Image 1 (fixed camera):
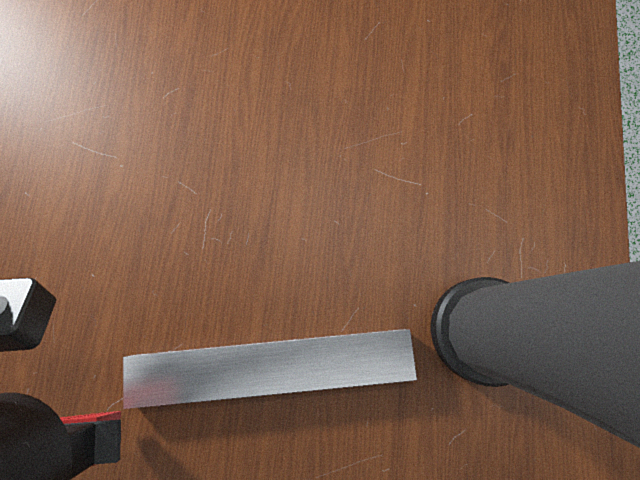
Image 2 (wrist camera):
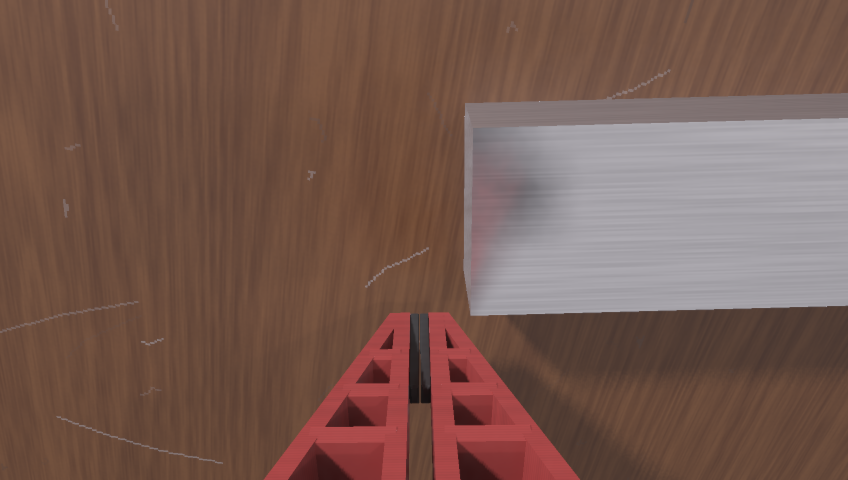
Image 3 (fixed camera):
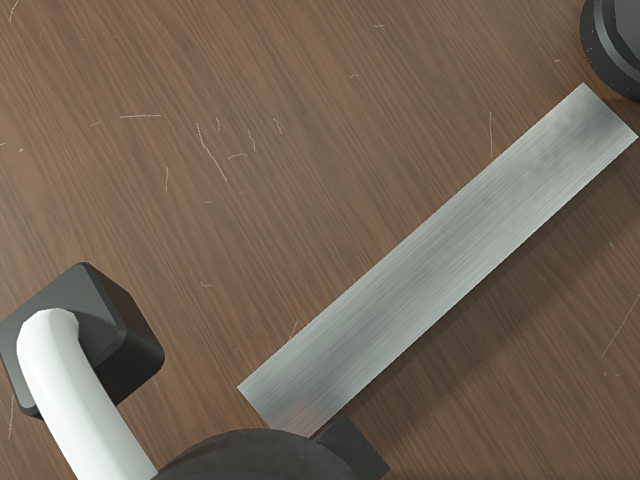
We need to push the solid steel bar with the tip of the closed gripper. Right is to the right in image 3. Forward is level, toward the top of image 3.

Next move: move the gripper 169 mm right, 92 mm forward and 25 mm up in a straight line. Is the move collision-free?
Yes
